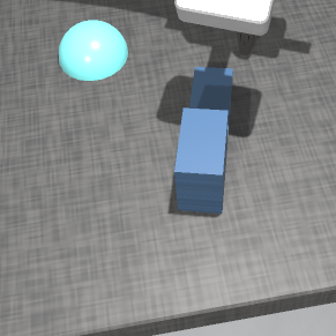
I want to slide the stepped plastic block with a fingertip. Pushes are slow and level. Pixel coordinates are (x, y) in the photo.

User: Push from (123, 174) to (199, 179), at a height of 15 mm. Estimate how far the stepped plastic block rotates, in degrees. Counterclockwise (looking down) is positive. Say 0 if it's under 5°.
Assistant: 18
